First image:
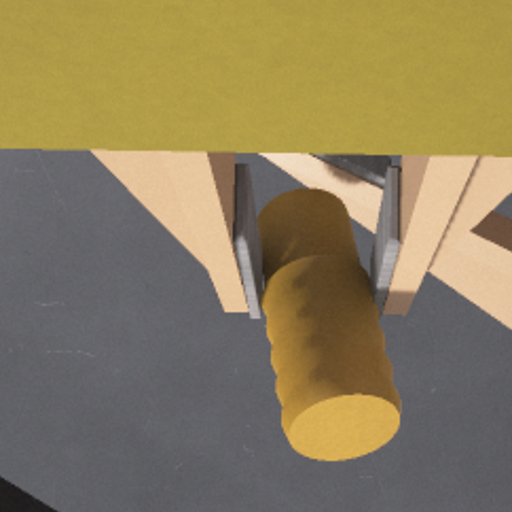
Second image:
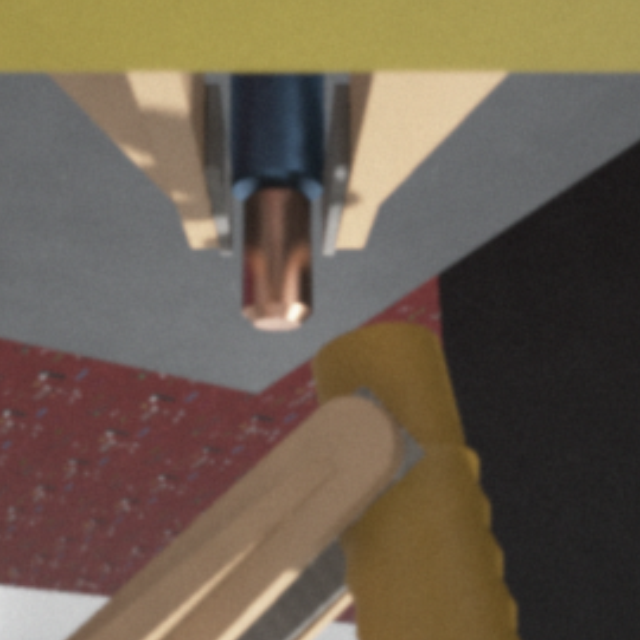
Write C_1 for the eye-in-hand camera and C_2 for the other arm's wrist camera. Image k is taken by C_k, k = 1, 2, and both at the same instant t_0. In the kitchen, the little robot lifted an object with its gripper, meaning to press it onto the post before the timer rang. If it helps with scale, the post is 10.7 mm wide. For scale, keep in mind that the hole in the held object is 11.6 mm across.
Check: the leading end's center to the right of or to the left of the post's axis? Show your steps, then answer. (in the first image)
Leading end at (302, 223), post at (230, 94)
Gap along the axis ≈ 9.0 mm
Pushed straight on, it lands at (303, 199)
Its miss has a component of 82.4 px to the right
Scale that way ≈ 5.57 px/mm
Offset = 82.4 / 5.57 = 14.8 mm
So: Right
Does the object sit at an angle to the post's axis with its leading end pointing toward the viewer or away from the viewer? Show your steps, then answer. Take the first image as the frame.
Leading end at (302, 223)
30 mm back along its center line: (328, 352)
If it were straight, that would be at (298, 319)
The difference has a component of 34.5 px away from the viewer
At about 5.15 px/mm, that's 34.5 / 5.15 = 6.7 mm
Its rear end leans asin(6.7 / 30) = 13° that way, so its leading end points toward the viewer
So: Toward
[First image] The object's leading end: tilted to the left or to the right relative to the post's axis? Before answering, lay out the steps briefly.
Leading end at (302, 223)
30 mm back along its center line: (328, 352)
If it were straight, that would be at (298, 319)
The difference has a component of 35.9 px to the right
At about 6.23 px/mm, that's 35.9 / 6.23 = 5.8 mm
Its rear end leans asin(5.8 / 30) = 11° that way, so its leading end points to the left
So: Left
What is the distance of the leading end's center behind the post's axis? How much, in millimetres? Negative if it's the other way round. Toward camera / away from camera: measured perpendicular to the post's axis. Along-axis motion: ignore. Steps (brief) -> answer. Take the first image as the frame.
The first image: leading end at (302, 223), post at (230, 94)
The second image: leading end at (374, 353), post at (277, 324)
Let g be the gap along the axis, d the offset away from the first image's camera, and s the offset to the right in the first image
s ≈ 14.8 mm
In the first image it looks 18.5 mm out along the axis: 0.39 g + 0.92 d - 0.1 s = 18.5
In the second image it looks 3.9 mm out along the axis: 0.97 g - 0.07 d - 0.24 s = 3.9
Solving: g = 9.0 mm, d = 17.9 mm
So: 17.9
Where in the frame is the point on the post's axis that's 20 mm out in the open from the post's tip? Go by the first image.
(221, 145)
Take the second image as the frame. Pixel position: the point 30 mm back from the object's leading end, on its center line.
(423, 572)
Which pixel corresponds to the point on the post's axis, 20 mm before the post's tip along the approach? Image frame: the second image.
(277, 455)
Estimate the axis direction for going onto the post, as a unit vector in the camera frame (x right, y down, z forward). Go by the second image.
[0.00, -0.98, 0.20]
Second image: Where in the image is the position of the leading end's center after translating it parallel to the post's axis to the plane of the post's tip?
(373, 287)
